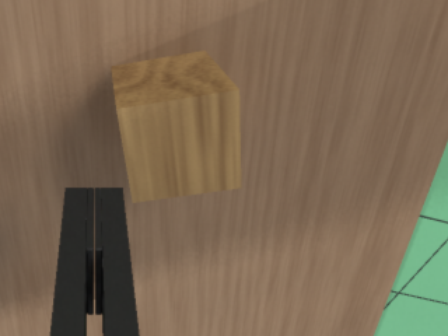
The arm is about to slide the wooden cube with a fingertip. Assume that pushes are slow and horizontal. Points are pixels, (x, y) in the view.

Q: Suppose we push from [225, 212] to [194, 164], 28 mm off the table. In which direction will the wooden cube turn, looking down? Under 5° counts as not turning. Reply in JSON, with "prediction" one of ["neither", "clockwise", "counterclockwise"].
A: {"prediction": "neither"}
